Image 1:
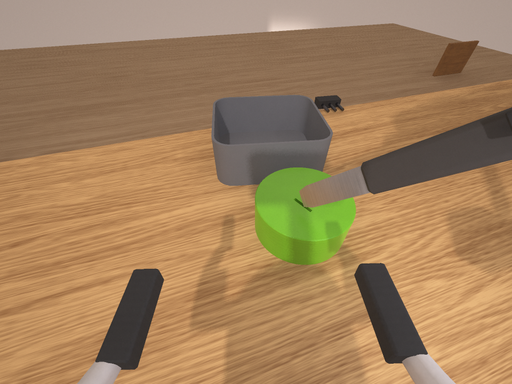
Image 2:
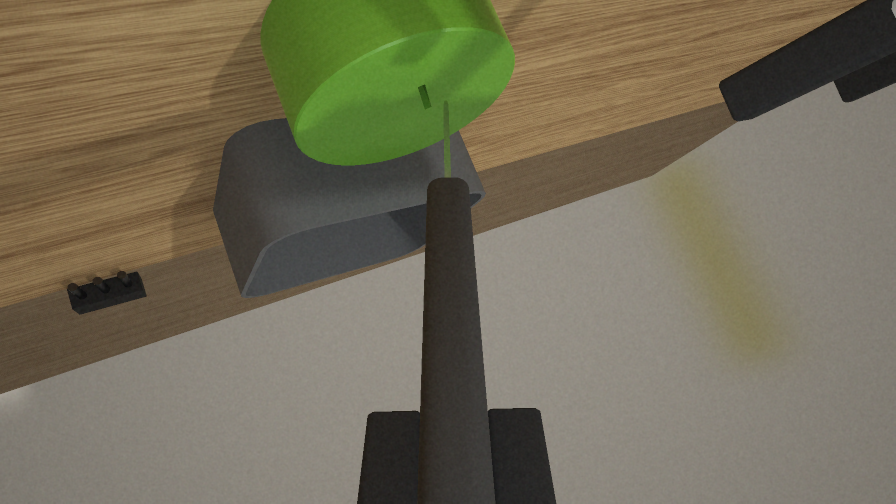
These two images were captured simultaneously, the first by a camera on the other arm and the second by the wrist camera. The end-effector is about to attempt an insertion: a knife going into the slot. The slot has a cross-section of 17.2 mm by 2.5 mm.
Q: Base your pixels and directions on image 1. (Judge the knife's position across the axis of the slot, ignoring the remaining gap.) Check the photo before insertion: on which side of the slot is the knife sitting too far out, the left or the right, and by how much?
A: The left, 1.6 mm
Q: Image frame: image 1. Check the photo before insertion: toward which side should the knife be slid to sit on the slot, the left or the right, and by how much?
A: The right, 1.6 mm
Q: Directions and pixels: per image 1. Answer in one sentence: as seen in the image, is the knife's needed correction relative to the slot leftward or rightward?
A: Its needed correction is rightward.
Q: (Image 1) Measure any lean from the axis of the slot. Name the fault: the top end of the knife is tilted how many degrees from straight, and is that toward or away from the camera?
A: 13 degrees toward the camera
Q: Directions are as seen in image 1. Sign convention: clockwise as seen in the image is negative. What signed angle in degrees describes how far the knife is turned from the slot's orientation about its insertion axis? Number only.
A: -12
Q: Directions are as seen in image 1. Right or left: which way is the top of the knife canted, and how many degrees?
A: Right, 42 degrees
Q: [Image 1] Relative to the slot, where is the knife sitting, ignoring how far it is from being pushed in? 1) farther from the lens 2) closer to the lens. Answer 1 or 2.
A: 2
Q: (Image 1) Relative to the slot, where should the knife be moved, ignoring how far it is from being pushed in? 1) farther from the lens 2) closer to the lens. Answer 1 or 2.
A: 1
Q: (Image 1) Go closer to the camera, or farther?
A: Farther.
